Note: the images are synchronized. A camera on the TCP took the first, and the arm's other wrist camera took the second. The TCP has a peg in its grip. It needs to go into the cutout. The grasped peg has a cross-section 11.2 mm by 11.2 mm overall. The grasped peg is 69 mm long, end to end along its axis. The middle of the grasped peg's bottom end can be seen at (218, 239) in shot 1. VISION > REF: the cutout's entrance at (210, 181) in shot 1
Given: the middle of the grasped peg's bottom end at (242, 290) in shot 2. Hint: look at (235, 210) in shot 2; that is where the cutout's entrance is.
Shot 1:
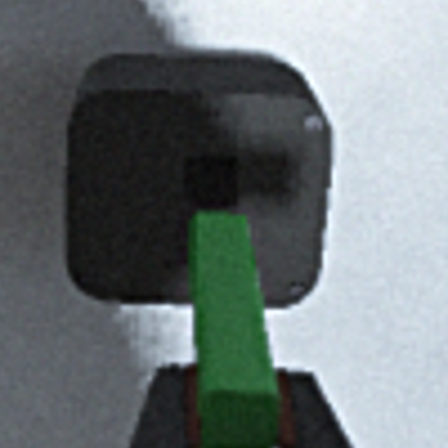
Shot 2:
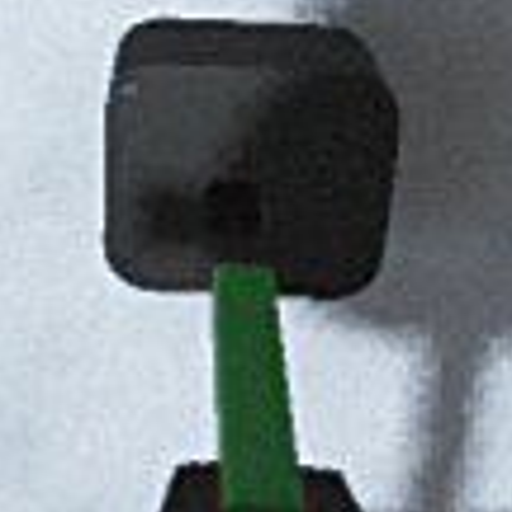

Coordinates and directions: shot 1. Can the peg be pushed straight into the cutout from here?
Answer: Yes. It's lined up and straight, so push it straight in.

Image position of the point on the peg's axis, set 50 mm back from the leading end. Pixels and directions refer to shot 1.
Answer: (231, 360)

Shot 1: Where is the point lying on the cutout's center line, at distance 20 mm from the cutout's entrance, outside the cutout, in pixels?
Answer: (214, 211)

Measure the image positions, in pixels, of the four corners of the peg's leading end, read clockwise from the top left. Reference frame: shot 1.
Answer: (191, 212), (248, 214), (243, 266), (188, 264)

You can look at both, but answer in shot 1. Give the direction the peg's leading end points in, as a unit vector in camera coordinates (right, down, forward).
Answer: [0.08, -0.43, 0.90]

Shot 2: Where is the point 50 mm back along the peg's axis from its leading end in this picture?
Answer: (255, 451)

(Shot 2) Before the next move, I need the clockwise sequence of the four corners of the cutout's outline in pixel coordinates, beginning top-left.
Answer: (206, 181), (267, 184), (262, 238), (203, 235)

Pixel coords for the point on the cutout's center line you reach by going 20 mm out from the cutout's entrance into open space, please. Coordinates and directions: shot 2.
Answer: (238, 252)

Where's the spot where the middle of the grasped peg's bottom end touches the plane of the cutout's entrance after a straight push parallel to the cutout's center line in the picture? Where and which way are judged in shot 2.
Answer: (235, 210)

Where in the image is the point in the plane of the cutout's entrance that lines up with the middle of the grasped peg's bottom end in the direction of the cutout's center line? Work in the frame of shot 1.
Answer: (210, 181)
